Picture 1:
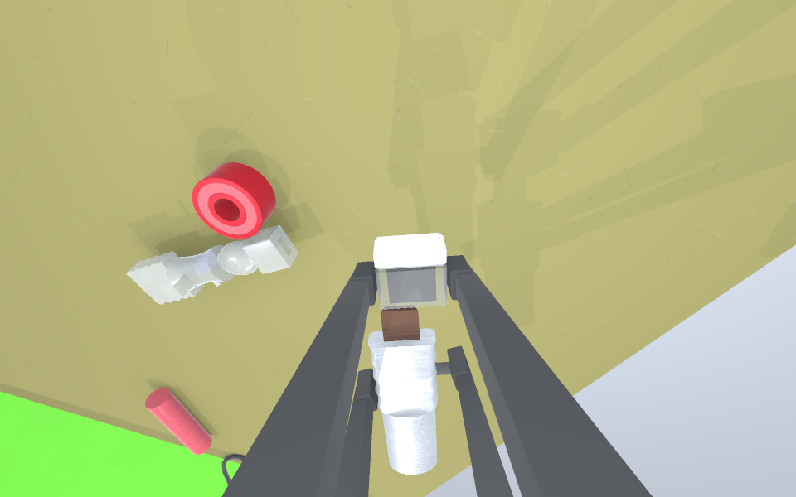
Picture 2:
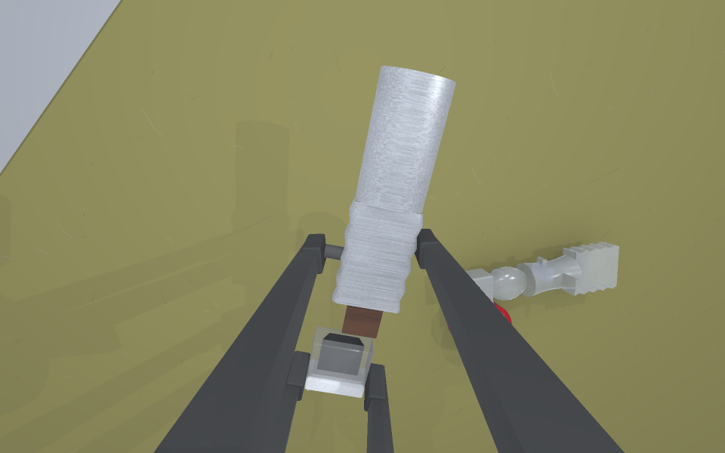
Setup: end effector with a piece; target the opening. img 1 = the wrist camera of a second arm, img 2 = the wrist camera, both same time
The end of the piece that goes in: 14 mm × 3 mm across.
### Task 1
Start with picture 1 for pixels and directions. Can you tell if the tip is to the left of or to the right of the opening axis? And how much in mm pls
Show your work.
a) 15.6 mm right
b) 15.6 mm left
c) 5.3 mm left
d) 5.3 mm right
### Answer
Tip at x=399, y=308, opening at x=412, y=298
Gap along the axis ≈ 3.9 mm
Pushed straight in, it lands at x=398, y=299
Its miss has a component of 14.6 px left
Scale that way ≈ 2.74 px/mm
Offset = 14.6 / 2.74 = 5.3 mm
Final answer: c

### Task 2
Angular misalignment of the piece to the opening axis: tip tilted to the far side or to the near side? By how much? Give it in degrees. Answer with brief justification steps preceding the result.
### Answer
Tip at x=399, y=308
50 mm back along its center line: x=407, y=398
If it were straight, that would be at x=407, y=398
The difference has a component of 0.0 px to the near side
At about 1.94 px/mm, that's 0.0 / 1.94 = 0.0 mm
Its back end leans asin(0.0 / 50) = 0° that way
Final answer: 0 deg
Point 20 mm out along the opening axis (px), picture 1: x=415, y=339
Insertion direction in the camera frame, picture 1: [-0.07, -0.87, -0.48]
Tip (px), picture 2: x=358, y=333
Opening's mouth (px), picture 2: x=344, y=338
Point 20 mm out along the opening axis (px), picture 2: x=353, y=295
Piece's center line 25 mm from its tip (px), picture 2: x=371, y=277
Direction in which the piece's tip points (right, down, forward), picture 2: [-0.20, 0.93, 0.30]
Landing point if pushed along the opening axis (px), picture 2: x=357, y=341
